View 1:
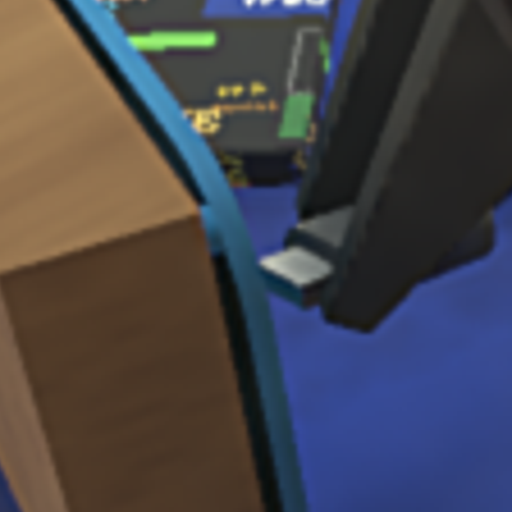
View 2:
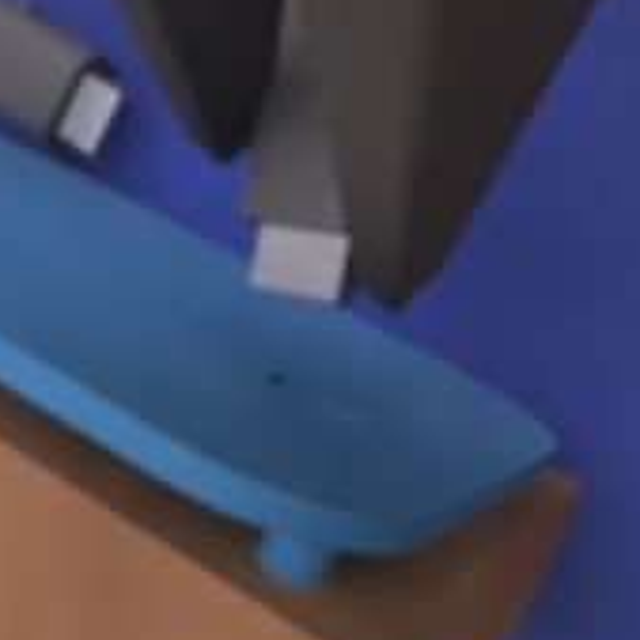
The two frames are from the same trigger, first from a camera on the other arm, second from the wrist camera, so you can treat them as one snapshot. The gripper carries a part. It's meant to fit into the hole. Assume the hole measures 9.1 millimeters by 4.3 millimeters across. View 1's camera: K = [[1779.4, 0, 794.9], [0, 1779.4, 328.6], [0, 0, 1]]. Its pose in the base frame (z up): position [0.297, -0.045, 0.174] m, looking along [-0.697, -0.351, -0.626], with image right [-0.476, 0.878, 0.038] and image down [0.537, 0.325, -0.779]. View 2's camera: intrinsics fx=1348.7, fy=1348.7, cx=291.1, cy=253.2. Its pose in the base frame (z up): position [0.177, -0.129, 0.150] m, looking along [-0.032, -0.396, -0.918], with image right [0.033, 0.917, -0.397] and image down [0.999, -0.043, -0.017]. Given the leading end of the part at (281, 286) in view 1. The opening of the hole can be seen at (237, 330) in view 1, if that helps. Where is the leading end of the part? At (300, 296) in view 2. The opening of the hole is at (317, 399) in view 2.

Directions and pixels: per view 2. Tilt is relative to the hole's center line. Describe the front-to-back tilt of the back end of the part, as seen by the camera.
Leaning away from the camera
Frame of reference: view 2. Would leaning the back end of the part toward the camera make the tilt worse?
No
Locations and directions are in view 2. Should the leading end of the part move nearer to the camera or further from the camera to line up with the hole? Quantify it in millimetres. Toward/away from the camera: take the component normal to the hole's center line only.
1.5 mm nearer
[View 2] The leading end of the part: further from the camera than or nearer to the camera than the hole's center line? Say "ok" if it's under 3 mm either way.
ok
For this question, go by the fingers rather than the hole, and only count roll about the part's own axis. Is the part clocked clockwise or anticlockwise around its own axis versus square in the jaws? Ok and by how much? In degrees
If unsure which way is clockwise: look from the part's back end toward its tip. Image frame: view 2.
11° clockwise
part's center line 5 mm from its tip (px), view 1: (316, 272)
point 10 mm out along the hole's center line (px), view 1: (320, 302)
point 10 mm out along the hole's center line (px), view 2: (365, 293)
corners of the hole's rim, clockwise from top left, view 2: (263, 377), (283, 373), (371, 422), (354, 427)
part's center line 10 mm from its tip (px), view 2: (325, 182)
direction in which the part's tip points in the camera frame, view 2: [-0.21, 0.97, -0.07]
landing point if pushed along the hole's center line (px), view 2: (267, 372)
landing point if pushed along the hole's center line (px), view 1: (221, 306)
